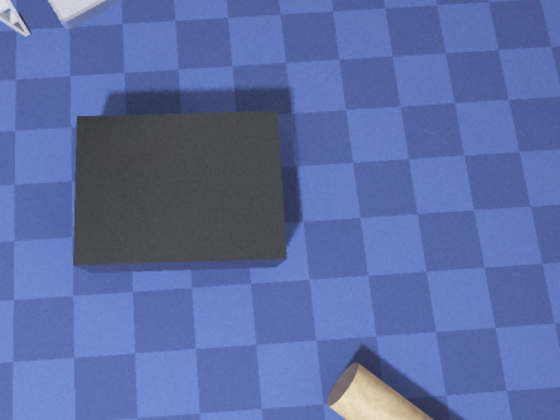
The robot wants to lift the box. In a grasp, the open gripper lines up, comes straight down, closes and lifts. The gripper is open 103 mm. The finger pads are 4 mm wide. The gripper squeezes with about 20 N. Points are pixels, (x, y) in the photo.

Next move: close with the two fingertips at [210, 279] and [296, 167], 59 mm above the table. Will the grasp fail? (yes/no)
yes
